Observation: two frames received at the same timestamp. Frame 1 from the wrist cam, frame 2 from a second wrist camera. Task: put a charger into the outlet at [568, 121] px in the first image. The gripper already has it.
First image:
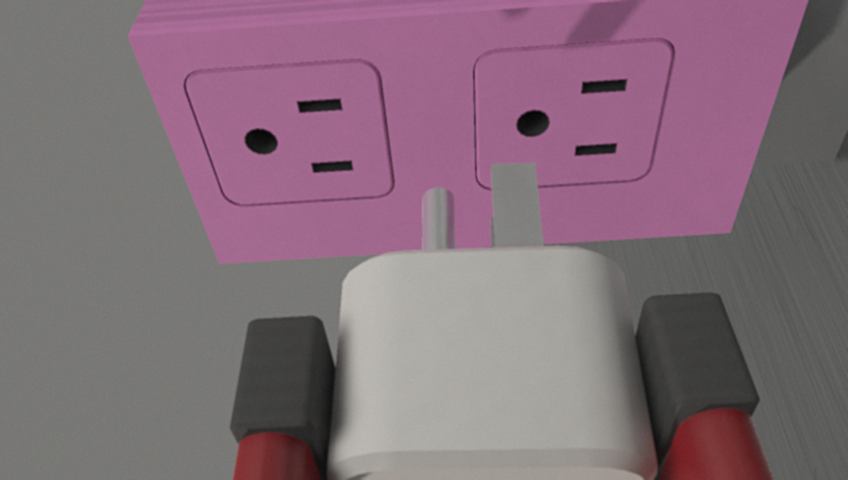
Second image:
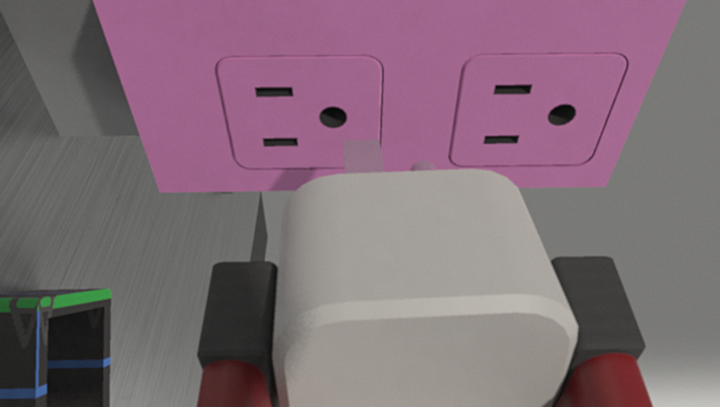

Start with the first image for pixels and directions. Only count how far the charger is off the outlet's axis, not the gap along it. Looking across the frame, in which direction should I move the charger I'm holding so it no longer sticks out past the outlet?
To the right.

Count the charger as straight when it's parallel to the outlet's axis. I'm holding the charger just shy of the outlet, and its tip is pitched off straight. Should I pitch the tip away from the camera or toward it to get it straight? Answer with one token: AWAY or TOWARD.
AWAY

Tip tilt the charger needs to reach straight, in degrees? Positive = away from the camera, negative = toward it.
+8.9°

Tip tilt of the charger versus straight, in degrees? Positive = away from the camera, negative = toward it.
-8.9°

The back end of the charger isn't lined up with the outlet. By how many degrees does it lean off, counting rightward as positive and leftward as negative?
-3.7°

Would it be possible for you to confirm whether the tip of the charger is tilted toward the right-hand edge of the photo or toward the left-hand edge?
It is tilted toward the right-hand edge.

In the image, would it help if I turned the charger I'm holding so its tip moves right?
No
